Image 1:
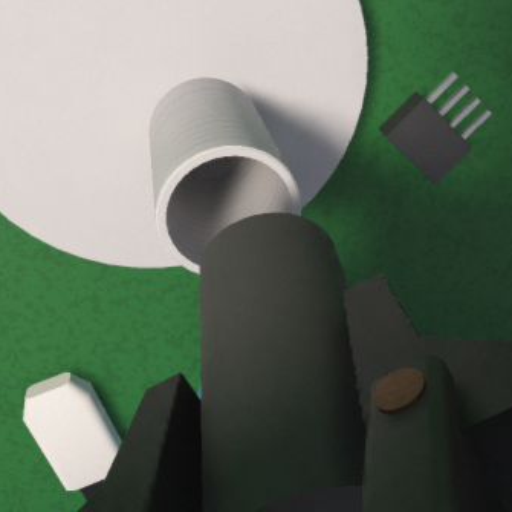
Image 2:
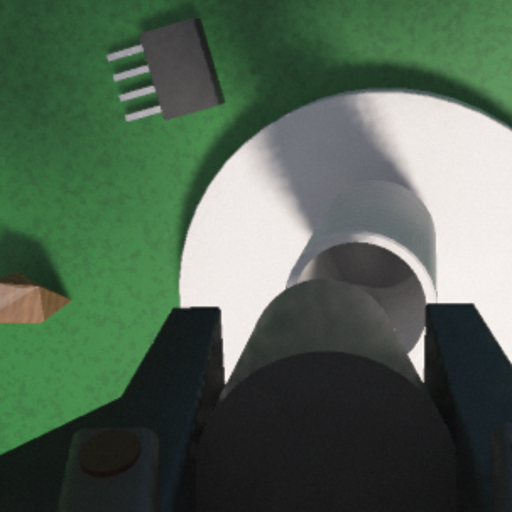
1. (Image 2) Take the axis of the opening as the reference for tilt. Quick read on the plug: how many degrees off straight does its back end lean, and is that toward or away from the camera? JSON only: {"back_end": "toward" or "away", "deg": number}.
{"back_end": "toward", "deg": 10.3}

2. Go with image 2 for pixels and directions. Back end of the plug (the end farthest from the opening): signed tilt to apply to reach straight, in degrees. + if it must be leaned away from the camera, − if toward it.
10.3°

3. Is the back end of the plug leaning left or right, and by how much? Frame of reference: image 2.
Right, 5.7°

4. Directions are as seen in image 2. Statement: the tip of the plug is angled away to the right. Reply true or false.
false

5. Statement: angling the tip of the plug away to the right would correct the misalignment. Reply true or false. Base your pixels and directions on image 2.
true

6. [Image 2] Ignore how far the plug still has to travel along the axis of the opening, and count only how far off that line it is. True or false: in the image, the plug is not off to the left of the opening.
False

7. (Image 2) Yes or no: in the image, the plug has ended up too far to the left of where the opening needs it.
Yes

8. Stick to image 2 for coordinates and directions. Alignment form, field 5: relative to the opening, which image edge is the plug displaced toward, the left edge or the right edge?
Left edge
